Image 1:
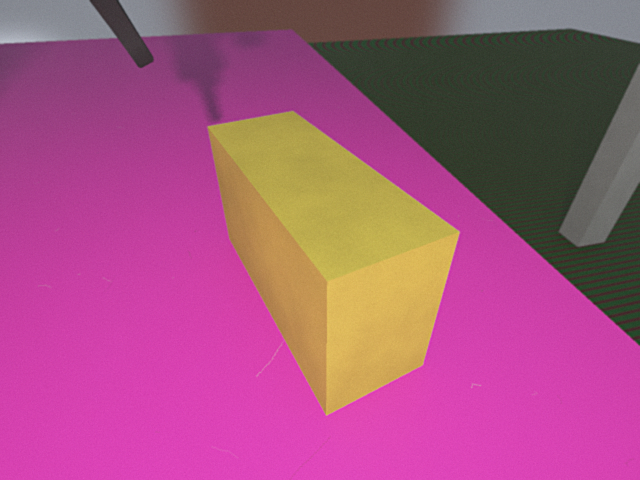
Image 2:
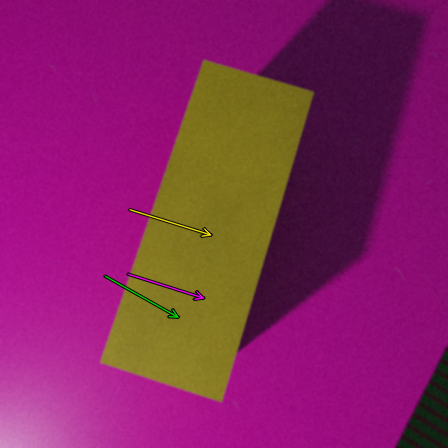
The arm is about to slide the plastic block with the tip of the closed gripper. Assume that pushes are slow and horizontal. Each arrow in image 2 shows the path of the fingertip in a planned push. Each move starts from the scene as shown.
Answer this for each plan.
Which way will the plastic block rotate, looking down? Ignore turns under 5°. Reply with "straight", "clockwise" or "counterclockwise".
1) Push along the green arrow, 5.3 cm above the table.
counterclockwise
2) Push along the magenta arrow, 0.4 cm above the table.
counterclockwise
